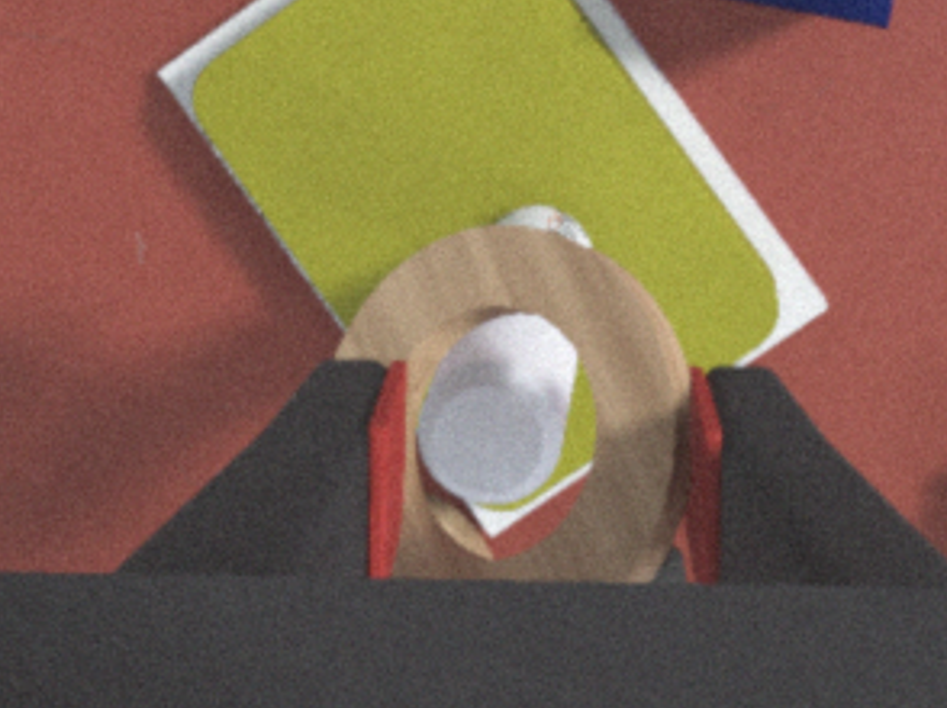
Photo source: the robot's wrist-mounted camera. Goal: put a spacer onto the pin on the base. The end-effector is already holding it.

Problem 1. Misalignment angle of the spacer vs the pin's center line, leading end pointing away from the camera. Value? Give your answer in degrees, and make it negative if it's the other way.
22

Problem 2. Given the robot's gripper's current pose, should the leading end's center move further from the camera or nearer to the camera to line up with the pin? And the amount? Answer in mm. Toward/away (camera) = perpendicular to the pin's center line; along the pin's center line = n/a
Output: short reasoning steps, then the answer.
Leading end at [515, 434], pin at [487, 440]
Gap along the axis ≈ 11.7 mm
Pushed straight on, it lands at [528, 382]
Its miss has a component of 67.4 px nearer to the camera
Scale that way ≈ 10.09 px/mm
Offset = 67.4 / 10.09 = 6.7 mm
Final answer: 6.7 mm further

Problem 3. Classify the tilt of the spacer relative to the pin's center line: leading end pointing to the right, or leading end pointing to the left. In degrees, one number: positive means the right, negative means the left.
28

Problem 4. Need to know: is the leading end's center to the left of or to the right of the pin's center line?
right

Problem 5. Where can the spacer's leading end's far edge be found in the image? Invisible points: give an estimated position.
[431, 628]

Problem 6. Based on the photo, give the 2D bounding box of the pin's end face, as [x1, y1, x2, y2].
[433, 386, 542, 494]

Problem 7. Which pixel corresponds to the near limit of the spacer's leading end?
[595, 250]

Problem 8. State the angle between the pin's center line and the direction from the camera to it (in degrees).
25
